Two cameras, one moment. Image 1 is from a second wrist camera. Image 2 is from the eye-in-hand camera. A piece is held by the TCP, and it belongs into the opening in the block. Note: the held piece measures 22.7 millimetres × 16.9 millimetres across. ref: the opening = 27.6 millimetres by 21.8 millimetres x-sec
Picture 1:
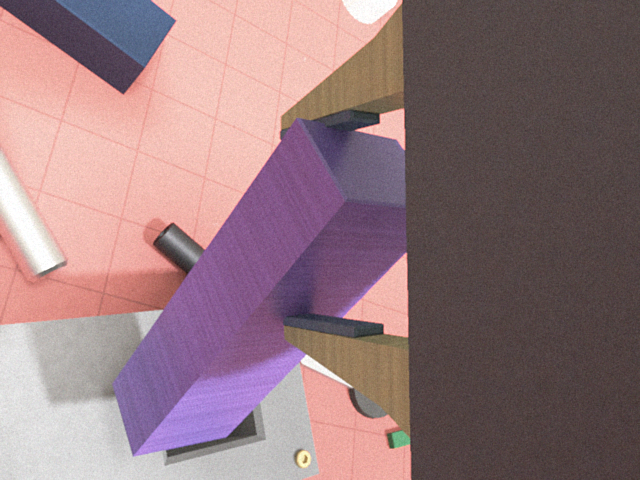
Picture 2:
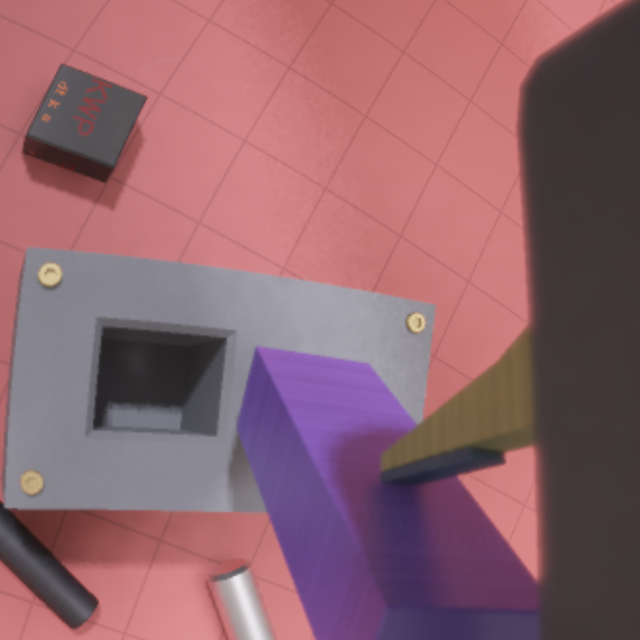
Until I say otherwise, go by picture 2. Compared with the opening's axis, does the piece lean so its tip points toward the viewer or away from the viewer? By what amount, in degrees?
away, 8 degrees

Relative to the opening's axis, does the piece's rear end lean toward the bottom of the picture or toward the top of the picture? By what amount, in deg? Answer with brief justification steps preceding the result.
Tip at [302, 393]
50 mm back along its center line: [380, 534]
If it were straight, that would be at [439, 399]
The difference has a component of 137.7 px toward the bottom of the picture
At about 7.08 px/mm, that's 137.7 / 7.08 = 19.4 mm
Its rear end leans asin(19.4 / 50) = 23° that way, so its tip points toward the top of the picture
Final answer: down, 23 degrees

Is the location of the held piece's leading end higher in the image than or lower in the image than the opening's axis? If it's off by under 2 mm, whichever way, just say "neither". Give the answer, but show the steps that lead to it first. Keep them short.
Tip at [302, 393], opening at [162, 382]
Gap along the axis ≈ 23.6 mm
Pushed straight in, it lands at [261, 393]
Its miss has a component of 12.8 px toward the bottom of the picture
Scale that way ≈ 4.62 px/mm
Offset = 12.8 / 4.62 = 2.8 mm
Final answer: lower

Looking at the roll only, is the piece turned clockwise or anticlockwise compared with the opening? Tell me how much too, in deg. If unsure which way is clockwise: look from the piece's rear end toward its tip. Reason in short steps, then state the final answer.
Across its tip, its midline runs from [245, 386] to [356, 401]
Matched to the opening, that would run from [245, 387] to [356, 400]
So it's rolled about 1° clockwise
Final answer: clockwise, 1 degree

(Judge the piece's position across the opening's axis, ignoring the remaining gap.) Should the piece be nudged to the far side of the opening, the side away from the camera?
No

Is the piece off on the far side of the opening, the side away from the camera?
Yes
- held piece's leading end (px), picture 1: [169, 412]
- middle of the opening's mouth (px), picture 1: [211, 404]
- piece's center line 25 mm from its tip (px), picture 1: [220, 351]
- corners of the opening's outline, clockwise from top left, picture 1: [158, 372], [247, 358], [260, 434], [169, 457]
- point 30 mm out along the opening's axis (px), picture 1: [269, 394]
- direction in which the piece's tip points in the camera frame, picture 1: [-0.54, 0.64, 0.55]
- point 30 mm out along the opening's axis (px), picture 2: [198, 379]
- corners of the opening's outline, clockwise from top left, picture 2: [103, 325], [229, 337], [219, 437], [93, 430]
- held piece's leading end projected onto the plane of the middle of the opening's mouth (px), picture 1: [130, 418]
